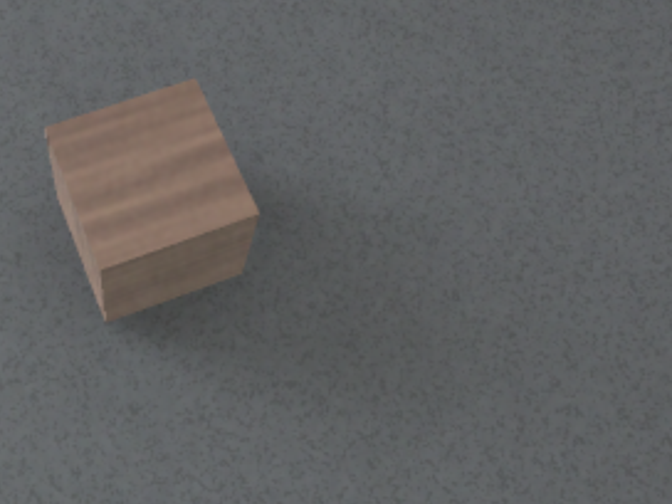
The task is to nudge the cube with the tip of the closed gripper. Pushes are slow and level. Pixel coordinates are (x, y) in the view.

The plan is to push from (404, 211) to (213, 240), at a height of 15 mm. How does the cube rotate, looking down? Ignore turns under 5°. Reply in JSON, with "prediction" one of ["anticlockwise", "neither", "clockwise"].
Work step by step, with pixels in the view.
In the view, it goes mostly left.
The center of mass is at (148, 204). Projected to the push's height, it's at (148, 212).
The push's line passes below the center of mass.
Pushing left, below the center of mass, turns it clockwise.
Answer: {"prediction": "clockwise"}
